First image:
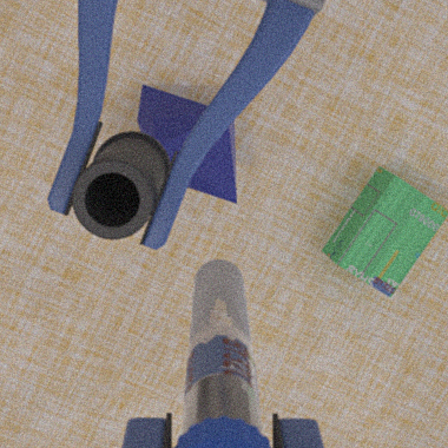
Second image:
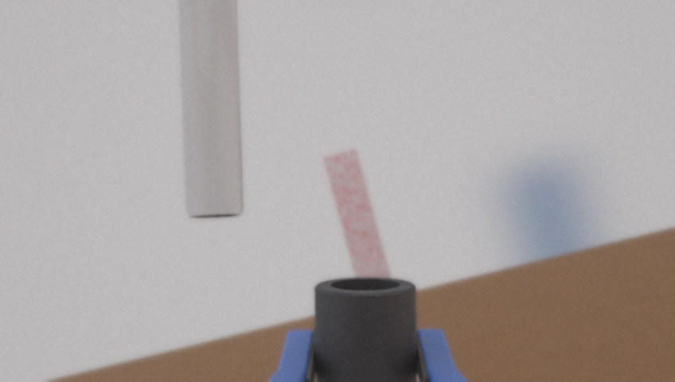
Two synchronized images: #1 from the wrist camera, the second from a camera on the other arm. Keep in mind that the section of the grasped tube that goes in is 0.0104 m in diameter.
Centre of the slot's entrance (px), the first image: (112, 200)
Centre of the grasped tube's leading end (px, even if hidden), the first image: (218, 282)
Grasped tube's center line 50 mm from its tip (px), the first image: (220, 357)
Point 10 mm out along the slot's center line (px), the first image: (107, 207)
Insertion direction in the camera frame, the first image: [0.04, -0.19, 0.98]
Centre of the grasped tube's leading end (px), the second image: (215, 216)
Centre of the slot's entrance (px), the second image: (365, 284)
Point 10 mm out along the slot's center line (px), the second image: (364, 226)
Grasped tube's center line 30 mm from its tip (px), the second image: (209, 48)
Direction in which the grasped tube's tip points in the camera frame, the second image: [0.03, 1.00, 0.04]
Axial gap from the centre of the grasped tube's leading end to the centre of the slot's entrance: 11.7 mm
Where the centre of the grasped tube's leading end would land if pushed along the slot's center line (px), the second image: (216, 280)
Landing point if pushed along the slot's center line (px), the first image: (219, 270)
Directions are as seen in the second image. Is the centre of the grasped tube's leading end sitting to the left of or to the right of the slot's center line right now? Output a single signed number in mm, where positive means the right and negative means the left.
-26.2
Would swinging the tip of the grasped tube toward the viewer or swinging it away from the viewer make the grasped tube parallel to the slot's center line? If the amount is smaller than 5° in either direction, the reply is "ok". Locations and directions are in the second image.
ok
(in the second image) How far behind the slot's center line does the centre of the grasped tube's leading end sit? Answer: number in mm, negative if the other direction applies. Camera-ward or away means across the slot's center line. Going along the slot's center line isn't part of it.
8.5
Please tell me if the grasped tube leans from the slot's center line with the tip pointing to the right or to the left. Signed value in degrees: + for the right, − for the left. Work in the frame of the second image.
1
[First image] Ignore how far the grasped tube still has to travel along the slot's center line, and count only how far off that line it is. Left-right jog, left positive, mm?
23.0 mm
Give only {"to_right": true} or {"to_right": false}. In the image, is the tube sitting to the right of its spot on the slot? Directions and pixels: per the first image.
{"to_right": true}
